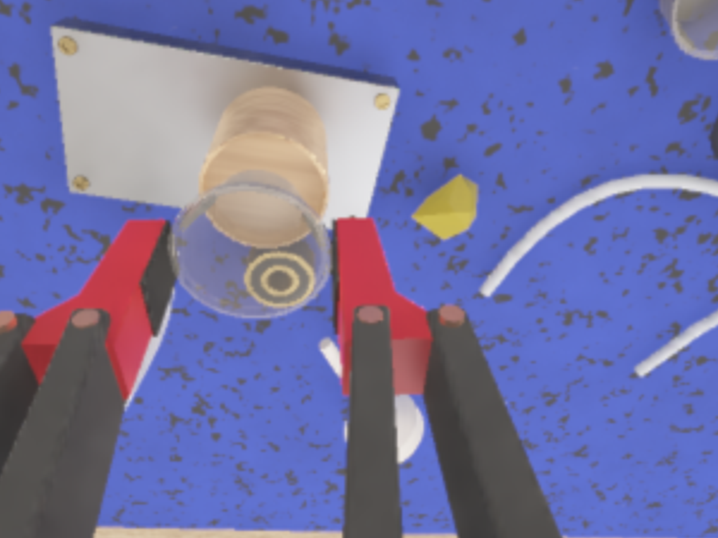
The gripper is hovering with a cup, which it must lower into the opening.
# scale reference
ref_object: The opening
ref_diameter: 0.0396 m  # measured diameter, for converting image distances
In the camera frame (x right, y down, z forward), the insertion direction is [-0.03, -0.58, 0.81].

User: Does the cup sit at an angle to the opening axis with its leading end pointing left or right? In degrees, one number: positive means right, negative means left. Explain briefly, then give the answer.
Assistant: Leading end at (258, 211)
20 mm back along its center line: (251, 253)
If it were straight, that would be at (251, 252)
The difference has a component of 0.1 px right
At about 4.08 px/mm, that's 0.1 / 4.08 = 0.0 mm
Its rear end leans asin(0.0 / 20) = 0° that way
Answer: 0
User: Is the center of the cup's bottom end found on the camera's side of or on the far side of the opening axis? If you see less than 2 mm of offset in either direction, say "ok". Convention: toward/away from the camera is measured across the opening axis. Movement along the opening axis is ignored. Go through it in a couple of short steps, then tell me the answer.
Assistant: Leading end at (258, 211), opening at (264, 194)
Gap along the axis ≈ 24.0 mm
Pushed straight in, it lands at (265, 172)
Its miss has a component of 21.8 px towards the camera
Scale that way ≈ 2.77 px/mm
Offset = 21.8 / 2.77 = 7.9 mm
Answer: camera's side
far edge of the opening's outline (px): (256, 244)
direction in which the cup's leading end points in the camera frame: [-0.03, -0.58, 0.81]
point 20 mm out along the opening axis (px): (258, 227)
